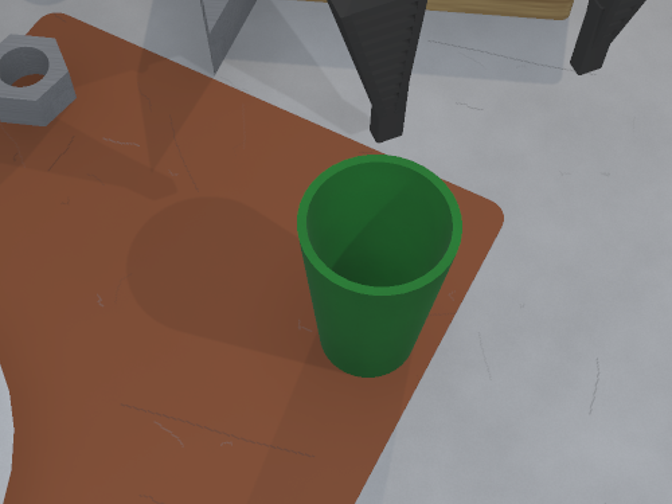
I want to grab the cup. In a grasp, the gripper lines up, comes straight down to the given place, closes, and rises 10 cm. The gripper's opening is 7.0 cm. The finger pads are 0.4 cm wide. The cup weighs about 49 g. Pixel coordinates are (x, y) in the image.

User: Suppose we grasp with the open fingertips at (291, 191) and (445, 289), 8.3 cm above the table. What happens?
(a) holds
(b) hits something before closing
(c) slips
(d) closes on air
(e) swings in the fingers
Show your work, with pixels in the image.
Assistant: Way in: clear.
The fingers overlap it by 1.0 cm from their tips.
Width at the pads: 5.8 cm
Once gripped, the pads press on it head-on.
Weight: about 49 g
Center of mass: (372, 284), 0.5 cm horizontally from the middle of where it's gripped
The pads can hold that.
Answer: a
